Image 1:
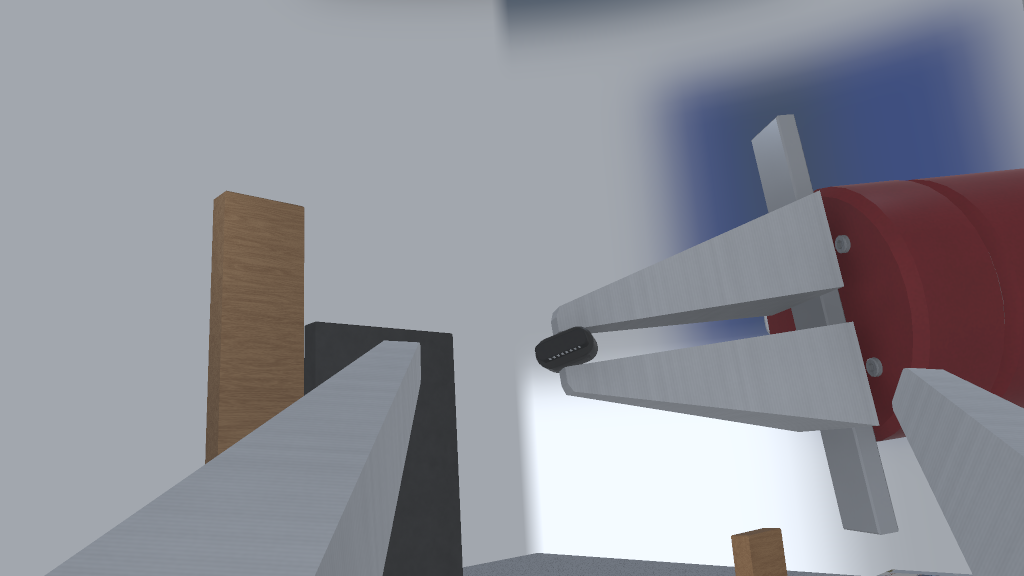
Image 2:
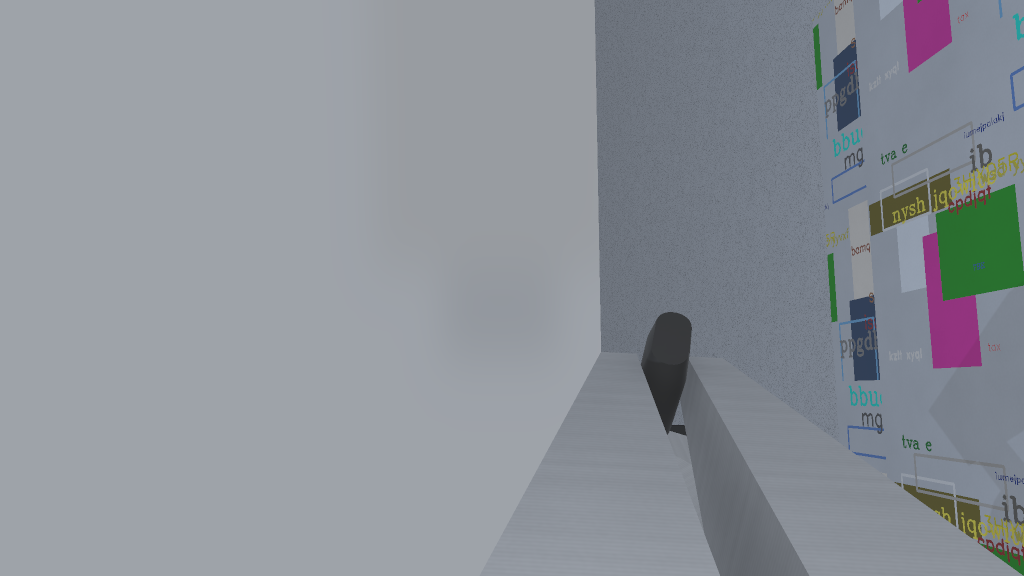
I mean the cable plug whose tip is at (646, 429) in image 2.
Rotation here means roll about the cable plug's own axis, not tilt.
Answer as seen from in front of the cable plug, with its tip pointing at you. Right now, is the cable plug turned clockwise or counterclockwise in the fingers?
counterclockwise
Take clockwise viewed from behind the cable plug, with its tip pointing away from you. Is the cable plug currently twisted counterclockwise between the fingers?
no
